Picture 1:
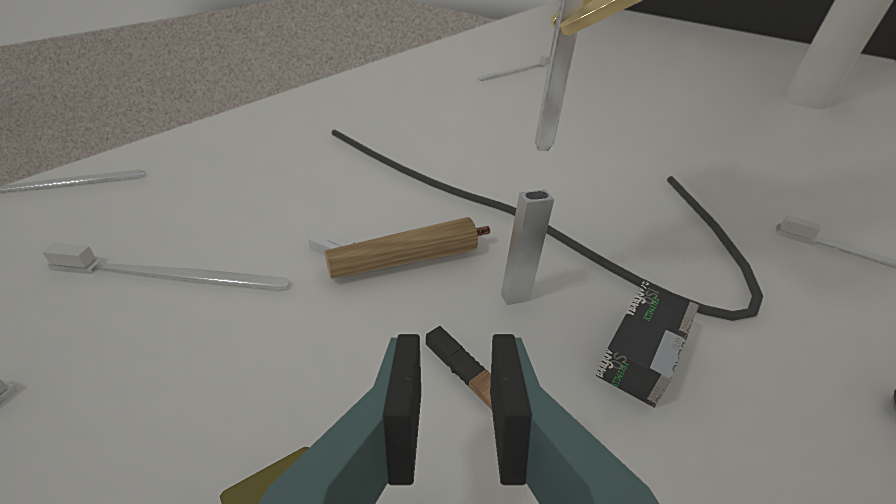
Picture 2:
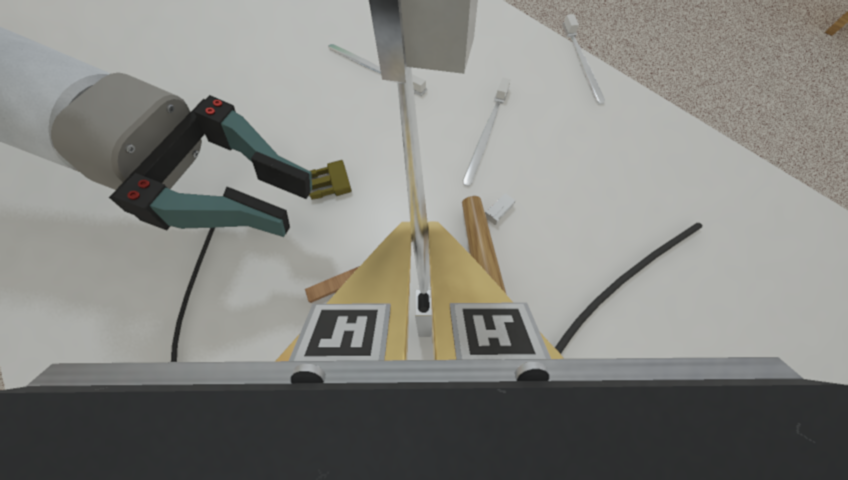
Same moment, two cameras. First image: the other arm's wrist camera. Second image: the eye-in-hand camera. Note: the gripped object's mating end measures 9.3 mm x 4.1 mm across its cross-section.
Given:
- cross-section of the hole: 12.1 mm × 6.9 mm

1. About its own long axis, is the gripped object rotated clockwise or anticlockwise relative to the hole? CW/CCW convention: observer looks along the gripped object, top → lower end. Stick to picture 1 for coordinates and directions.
clockwise

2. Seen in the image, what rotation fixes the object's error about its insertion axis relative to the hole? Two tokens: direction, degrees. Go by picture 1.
anticlockwise 14
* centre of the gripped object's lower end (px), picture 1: [542, 149]
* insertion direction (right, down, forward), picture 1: [-0.06, 0.78, 0.63]

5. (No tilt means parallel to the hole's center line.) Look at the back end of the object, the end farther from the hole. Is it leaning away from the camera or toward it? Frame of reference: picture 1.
Toward it

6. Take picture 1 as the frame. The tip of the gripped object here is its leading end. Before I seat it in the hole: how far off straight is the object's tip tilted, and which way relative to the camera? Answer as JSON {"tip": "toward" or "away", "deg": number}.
{"tip": "away", "deg": 2}
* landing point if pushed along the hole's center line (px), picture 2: [425, 300]
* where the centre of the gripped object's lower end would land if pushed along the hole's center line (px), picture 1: [533, 194]
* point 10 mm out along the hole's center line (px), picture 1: [540, 177]
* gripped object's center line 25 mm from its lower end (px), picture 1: [553, 97]

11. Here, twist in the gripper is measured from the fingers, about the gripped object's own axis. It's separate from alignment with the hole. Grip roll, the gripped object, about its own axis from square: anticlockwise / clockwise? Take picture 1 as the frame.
clockwise
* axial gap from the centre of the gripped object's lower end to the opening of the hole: 24.7 mm
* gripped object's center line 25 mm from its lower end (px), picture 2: [423, 267]
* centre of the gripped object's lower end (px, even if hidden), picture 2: [425, 286]
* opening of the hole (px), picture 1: [536, 195]
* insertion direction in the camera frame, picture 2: [0.01, 0.43, 0.90]
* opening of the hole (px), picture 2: [423, 302]

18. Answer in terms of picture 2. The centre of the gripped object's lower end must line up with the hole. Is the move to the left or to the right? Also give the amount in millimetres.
left, 1.1 mm

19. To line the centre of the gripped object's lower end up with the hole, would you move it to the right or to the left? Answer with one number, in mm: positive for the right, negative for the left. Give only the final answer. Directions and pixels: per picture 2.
-1.1
